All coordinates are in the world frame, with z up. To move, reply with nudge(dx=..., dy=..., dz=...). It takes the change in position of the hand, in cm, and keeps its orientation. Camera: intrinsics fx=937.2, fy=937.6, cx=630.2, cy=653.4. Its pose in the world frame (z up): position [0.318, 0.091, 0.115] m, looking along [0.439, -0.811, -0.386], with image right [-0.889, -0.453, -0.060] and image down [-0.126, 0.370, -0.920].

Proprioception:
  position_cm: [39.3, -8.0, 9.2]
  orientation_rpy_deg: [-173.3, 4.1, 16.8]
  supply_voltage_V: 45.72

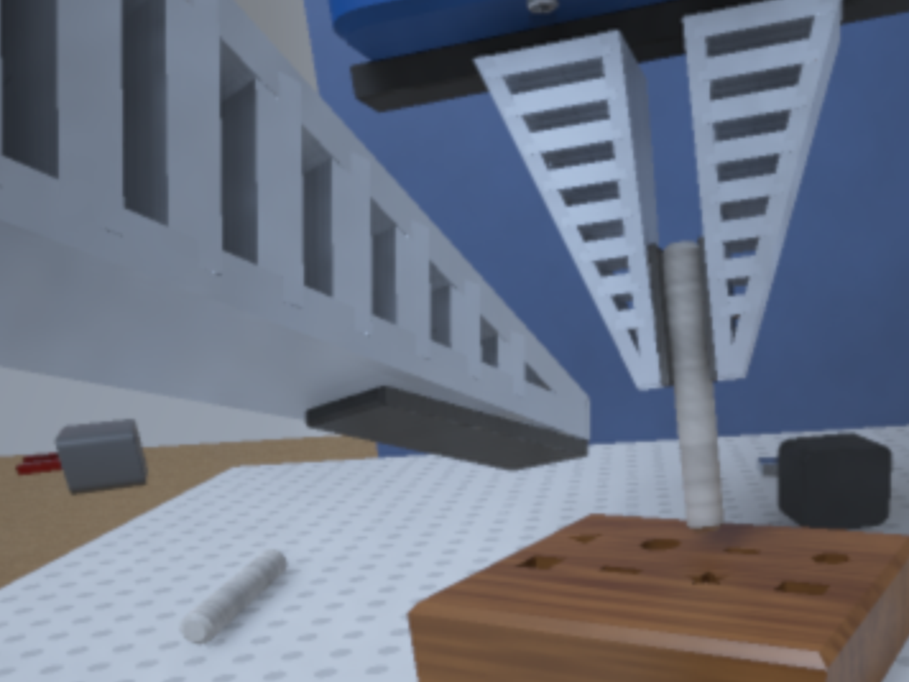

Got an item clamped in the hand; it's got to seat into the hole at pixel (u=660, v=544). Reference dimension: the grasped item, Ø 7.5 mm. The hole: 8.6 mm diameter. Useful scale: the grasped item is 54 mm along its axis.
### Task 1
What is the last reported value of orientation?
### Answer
[-173.3, 4.1, 16.8]
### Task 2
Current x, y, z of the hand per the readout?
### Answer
[39.3, -8.0, 9.2]
